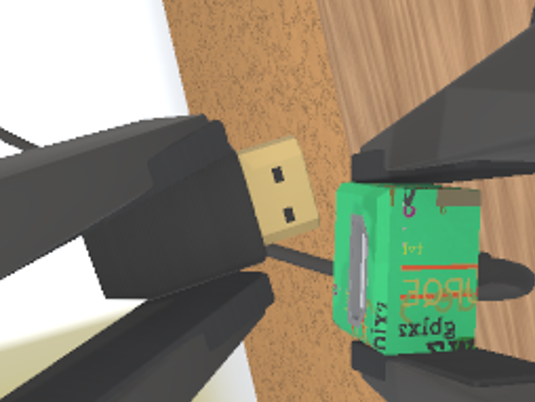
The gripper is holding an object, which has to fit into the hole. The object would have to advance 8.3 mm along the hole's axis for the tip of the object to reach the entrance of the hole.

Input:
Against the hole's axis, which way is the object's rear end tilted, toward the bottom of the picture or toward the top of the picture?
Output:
Down
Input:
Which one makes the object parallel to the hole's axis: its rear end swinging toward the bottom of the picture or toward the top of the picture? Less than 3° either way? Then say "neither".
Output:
Up
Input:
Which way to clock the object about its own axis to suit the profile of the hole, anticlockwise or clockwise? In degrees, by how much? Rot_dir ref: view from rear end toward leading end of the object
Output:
10° anticlockwise
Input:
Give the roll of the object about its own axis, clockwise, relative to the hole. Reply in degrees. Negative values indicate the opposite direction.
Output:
10
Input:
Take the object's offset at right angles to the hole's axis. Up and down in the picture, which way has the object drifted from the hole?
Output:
Up
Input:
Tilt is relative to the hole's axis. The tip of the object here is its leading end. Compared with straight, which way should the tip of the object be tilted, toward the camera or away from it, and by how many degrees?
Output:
Away from the camera, 9°
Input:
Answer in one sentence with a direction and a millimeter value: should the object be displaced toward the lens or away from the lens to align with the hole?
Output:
It should be displaced 1.4 mm away from the lens.
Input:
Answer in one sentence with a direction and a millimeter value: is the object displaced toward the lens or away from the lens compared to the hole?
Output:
It is displaced 1.4 mm toward the lens.
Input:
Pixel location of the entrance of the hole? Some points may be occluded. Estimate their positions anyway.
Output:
x=358, y=271
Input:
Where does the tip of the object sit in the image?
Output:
x=308, y=182
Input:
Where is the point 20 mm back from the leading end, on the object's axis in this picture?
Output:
x=173, y=225
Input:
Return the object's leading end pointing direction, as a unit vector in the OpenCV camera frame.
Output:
[0.93, -0.31, 0.22]
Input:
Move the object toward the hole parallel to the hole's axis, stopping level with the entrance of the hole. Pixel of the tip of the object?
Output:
x=361, y=183
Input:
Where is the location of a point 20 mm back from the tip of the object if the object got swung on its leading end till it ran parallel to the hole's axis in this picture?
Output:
x=168, y=179
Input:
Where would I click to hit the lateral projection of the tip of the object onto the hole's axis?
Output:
x=305, y=272
